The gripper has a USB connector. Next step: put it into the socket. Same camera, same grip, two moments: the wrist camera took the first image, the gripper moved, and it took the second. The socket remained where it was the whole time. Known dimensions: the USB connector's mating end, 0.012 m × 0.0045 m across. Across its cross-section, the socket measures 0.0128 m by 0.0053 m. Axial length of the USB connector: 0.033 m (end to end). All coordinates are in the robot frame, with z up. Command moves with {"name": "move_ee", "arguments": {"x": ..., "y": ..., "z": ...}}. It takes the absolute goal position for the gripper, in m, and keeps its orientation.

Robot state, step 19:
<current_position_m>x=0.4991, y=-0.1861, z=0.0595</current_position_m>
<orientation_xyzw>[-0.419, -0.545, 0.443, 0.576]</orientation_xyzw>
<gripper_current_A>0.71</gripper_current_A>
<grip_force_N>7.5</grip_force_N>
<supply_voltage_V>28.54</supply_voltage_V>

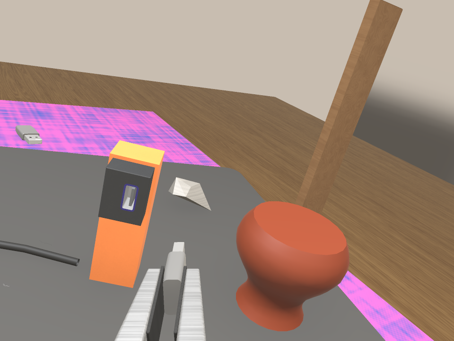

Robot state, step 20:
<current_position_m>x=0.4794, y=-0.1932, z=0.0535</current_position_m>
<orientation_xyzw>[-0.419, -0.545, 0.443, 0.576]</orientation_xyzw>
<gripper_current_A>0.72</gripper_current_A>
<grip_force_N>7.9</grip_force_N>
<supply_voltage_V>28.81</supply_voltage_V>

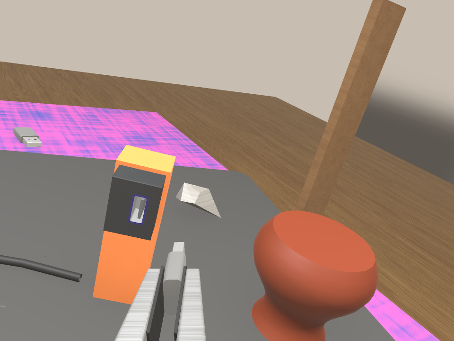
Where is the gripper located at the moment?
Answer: x=0.4794, y=-0.1932, z=0.0535
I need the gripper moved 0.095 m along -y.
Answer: {"name": "move_ee", "arguments": {"x": 0.4794, "y": -0.2882, "z": 0.0535}}
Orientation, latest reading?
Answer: [-0.419, -0.545, 0.443, 0.576]
